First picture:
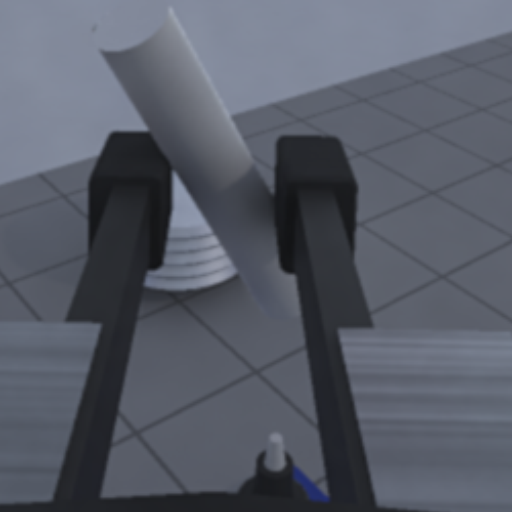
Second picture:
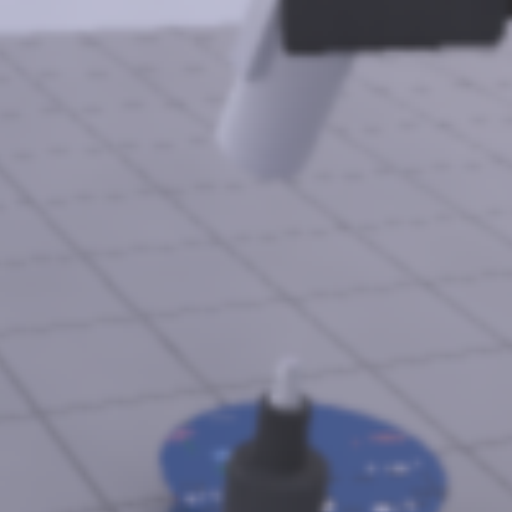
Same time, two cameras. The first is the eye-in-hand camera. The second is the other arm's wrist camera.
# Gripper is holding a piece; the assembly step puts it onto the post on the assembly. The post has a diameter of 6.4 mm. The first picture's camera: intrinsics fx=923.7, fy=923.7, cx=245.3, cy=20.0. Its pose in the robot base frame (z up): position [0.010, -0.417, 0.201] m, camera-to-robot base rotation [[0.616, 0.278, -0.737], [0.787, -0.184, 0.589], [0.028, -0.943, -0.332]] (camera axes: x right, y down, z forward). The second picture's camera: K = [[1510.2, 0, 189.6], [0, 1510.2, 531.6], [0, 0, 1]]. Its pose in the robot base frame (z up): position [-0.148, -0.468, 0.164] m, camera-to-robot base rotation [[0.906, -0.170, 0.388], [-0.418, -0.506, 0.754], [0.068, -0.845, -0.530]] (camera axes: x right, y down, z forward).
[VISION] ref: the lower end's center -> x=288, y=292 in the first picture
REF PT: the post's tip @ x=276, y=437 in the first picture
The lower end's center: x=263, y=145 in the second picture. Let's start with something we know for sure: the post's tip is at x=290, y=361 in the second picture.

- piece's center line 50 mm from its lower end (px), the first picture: x=147, y=50
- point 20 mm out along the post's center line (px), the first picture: x=281, y=328
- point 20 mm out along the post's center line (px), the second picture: x=311, y=179
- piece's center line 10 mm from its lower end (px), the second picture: x=294, y=70
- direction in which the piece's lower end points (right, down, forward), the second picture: [-0.25, 0.49, 0.83]
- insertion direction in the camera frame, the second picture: [-0.07, 0.85, 0.53]
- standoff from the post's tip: 22.3 mm
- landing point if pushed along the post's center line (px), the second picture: x=243, y=348
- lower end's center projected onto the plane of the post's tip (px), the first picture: x=282, y=412
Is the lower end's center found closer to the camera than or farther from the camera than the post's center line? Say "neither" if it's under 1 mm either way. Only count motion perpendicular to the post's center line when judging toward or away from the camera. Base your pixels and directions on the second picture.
farther
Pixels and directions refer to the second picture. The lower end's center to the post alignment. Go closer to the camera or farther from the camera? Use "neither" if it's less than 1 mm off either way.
closer
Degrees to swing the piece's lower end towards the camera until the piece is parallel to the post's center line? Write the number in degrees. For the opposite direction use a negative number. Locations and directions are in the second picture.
26
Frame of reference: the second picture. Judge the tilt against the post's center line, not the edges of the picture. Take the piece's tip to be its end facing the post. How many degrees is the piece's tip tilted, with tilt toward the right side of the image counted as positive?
-13°
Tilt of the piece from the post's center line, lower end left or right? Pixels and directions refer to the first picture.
right
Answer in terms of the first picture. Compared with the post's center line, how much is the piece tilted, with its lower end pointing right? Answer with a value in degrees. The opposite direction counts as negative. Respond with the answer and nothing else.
21
